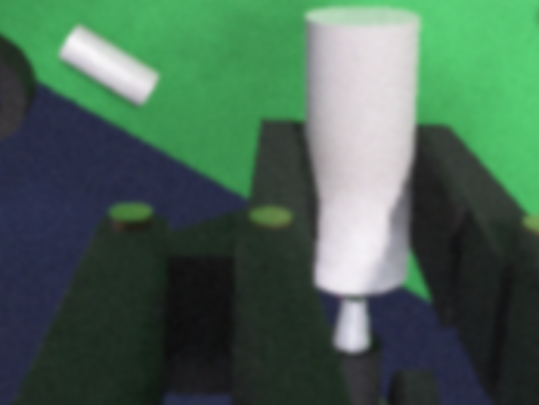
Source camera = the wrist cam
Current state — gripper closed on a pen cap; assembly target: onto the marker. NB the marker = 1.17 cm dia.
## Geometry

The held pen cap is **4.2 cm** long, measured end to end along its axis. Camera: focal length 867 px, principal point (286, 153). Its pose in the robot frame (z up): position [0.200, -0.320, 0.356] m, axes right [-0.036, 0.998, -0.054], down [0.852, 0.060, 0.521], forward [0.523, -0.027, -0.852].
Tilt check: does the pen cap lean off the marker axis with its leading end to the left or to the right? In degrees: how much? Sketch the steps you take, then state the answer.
Leading end at (355, 270)
30 mm back along its center line: (360, 92)
If it were straight, that would be at (369, 92)
The difference has a component of 9.9 px to the left
At about 6.63 px/mm, that's 9.9 / 6.63 = 1.5 mm
Its tail end leans asin(1.5 / 30) = 3° that way, so its leading end points to the right
=> right, 3 degrees
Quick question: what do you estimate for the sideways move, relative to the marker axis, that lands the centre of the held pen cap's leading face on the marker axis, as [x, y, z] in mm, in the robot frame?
[0.0, 0.2, -0.2]
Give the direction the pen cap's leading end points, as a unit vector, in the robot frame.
[0.97, 0.05, 0.22]
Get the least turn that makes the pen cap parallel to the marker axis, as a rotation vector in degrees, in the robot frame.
[1, 0, -3]
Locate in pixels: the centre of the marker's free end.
(354, 298)
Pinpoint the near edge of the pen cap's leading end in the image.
(353, 295)
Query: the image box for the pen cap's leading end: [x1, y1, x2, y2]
[304, 249, 407, 295]
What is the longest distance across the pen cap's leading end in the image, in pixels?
103 px
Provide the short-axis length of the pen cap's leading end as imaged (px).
46 px
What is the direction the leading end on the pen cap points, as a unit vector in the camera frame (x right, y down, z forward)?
[0.00, 0.95, 0.32]
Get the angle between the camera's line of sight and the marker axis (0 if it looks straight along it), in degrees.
62 degrees
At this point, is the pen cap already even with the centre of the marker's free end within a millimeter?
no
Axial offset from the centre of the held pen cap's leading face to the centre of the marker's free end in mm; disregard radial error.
5.0 mm
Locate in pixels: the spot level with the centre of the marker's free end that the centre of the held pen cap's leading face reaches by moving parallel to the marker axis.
(353, 298)
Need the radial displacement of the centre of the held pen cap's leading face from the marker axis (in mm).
0.3 mm
